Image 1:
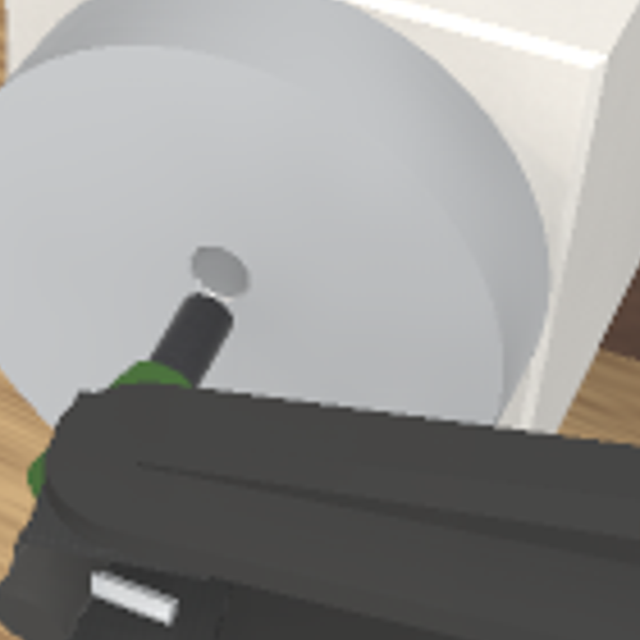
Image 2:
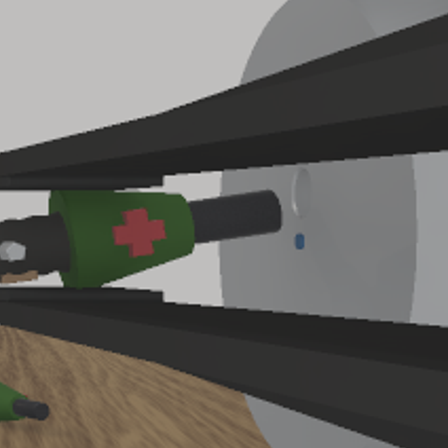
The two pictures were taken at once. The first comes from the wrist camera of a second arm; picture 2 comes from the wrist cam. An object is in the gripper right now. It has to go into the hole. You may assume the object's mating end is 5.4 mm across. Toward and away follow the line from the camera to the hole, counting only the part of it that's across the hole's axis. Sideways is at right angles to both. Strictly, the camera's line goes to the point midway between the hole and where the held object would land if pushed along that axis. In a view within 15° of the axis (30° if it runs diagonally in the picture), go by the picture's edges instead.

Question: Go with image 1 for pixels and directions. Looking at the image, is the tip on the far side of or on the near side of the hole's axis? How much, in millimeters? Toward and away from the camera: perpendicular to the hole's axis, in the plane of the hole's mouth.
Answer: 1.9 mm to the far side
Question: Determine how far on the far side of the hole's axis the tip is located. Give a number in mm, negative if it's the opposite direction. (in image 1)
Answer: 1.9
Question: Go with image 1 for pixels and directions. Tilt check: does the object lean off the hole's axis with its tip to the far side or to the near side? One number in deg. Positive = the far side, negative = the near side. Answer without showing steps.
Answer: -8
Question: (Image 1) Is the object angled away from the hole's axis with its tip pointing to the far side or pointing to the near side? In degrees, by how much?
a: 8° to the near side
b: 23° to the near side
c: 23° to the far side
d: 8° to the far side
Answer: a
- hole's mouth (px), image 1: [219, 273]
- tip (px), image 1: [208, 312]
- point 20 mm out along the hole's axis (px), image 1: [129, 402]
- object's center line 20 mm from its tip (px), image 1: [118, 467]
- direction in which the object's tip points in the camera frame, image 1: [0.45, -0.73, 0.52]
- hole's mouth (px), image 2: [301, 192]
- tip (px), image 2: [273, 210]
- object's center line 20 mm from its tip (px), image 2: [101, 236]
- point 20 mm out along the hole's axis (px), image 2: [126, 193]
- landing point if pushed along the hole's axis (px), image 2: [303, 210]
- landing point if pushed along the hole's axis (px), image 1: [222, 292]
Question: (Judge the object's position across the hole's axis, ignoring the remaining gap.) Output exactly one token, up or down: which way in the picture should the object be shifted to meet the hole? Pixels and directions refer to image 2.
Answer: up
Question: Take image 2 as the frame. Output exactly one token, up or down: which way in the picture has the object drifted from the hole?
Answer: down
